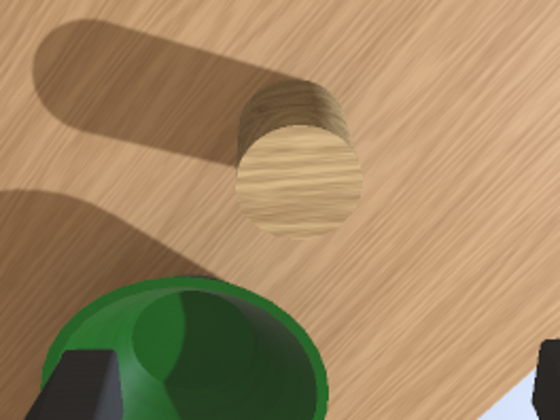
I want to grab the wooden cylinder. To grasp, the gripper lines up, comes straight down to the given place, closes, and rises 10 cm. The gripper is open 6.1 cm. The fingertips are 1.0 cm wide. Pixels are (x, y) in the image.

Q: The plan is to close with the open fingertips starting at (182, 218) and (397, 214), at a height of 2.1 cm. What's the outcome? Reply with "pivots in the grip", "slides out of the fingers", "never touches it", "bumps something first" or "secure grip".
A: slides out of the fingers
